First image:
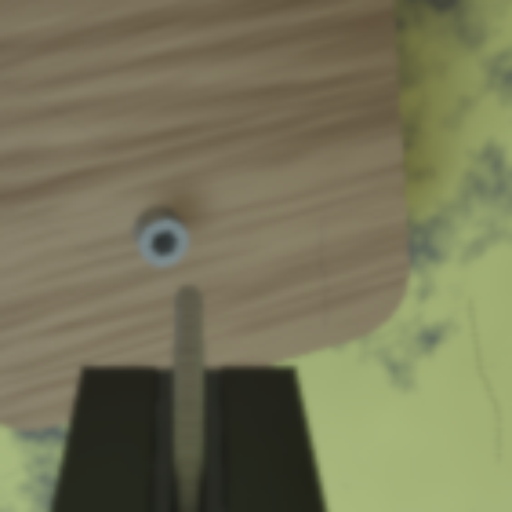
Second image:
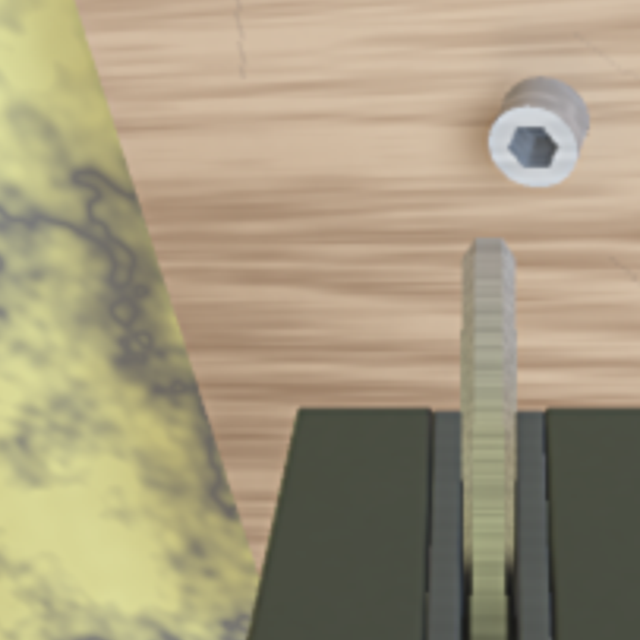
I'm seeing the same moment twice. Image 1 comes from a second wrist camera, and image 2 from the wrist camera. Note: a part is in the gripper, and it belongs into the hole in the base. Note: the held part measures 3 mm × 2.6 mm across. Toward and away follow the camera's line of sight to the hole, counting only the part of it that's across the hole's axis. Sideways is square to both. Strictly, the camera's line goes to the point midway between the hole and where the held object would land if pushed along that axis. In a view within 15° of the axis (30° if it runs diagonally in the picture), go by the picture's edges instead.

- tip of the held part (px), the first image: (188, 295)
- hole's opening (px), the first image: (164, 243)
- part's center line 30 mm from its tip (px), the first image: (188, 488)
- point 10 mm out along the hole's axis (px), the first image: (184, 286)
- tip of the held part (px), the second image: (488, 256)
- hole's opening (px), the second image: (533, 147)
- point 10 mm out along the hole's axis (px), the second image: (496, 236)
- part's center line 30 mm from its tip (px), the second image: (488, 597)
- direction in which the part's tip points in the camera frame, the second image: [0.00, -0.64, 0.77]
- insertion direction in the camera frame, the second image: [0.23, -0.66, 0.71]
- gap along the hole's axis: 12.0 mm
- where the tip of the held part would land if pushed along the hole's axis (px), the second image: (533, 148)
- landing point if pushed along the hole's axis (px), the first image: (164, 243)

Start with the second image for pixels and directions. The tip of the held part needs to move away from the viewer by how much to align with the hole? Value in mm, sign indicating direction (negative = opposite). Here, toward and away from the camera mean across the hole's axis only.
0.0

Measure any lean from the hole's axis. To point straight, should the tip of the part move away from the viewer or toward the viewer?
toward

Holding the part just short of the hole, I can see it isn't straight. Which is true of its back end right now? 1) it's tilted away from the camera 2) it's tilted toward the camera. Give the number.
2

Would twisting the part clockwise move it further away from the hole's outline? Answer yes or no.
Yes

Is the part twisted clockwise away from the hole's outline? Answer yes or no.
Yes

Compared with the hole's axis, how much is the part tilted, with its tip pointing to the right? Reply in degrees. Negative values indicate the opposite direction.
-12

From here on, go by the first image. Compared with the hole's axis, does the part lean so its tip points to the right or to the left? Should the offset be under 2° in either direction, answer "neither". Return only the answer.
right

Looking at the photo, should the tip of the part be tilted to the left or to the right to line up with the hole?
To the left.
